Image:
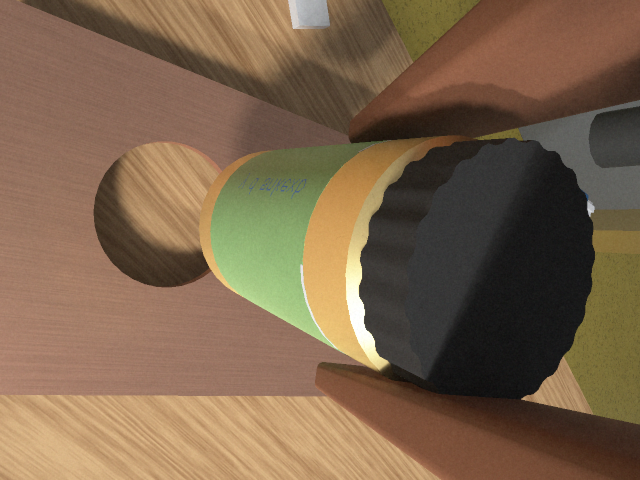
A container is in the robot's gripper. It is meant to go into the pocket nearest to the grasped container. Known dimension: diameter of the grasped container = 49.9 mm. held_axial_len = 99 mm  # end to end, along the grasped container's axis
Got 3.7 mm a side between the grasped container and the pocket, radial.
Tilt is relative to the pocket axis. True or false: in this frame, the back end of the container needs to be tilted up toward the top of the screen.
True
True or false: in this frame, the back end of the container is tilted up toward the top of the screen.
False
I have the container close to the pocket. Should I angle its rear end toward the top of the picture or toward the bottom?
Top
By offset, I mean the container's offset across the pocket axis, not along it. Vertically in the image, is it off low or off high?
Low
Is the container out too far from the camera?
Yes
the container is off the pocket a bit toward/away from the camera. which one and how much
away, 16.2 mm
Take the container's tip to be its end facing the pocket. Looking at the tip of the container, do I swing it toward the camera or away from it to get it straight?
Toward
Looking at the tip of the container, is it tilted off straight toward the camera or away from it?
Away
